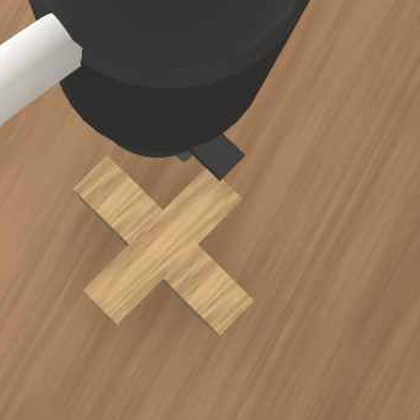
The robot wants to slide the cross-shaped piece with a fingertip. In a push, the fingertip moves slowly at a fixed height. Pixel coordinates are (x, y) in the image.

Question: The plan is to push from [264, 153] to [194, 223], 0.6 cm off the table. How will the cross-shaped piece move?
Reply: It slides along with almost no turn.
